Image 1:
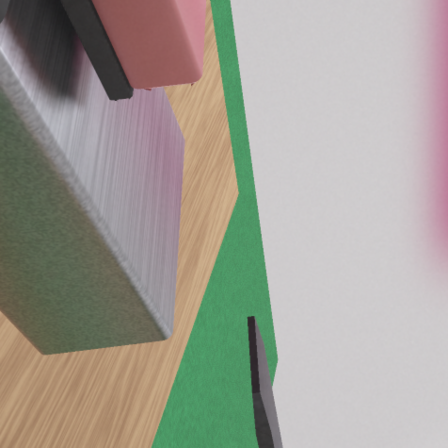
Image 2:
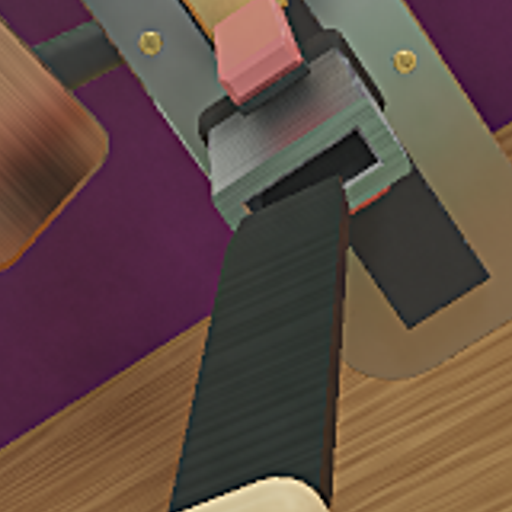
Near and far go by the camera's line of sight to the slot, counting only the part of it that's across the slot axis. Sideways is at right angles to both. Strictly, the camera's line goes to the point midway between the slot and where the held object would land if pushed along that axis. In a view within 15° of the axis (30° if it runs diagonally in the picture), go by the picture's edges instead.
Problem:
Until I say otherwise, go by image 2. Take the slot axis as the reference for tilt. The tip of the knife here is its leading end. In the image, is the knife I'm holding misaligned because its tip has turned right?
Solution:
Yes
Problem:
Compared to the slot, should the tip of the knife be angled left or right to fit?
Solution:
Left.
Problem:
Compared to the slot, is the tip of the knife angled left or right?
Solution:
Right.
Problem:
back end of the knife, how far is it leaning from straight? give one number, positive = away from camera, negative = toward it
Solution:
+8°
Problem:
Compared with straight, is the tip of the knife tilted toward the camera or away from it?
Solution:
The tip is tilted 8° toward the camera.
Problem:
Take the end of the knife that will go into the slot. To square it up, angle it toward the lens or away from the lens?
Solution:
Away from the lens
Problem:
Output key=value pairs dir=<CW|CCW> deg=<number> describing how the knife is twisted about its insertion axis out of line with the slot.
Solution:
dir=CW deg=5
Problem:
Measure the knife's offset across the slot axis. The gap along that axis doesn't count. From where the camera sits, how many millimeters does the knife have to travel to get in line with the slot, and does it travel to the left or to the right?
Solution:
3.2 mm, to the right
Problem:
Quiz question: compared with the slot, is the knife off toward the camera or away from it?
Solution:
Toward it
